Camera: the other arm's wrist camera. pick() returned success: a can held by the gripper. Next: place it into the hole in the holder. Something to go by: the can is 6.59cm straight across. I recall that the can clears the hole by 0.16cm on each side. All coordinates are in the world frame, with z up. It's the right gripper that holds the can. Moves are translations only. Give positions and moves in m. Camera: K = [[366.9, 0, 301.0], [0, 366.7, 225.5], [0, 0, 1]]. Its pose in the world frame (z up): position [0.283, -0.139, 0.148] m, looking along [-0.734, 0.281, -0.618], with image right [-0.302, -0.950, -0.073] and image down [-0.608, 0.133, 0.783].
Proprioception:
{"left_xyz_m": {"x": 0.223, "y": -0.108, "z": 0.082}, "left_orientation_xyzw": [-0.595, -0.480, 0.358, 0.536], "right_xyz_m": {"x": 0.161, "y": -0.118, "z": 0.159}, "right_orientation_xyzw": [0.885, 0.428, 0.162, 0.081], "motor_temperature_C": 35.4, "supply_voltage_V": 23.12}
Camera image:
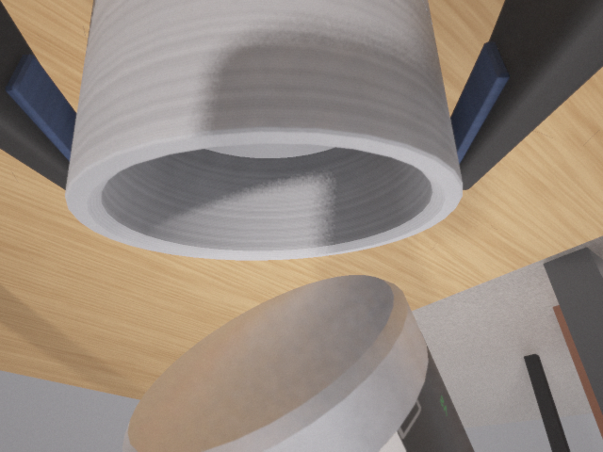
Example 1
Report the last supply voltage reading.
23.12 V

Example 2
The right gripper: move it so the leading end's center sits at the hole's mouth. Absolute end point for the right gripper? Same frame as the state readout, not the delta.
{"x": 0.176, "y": -0.124, "z": 0.138}
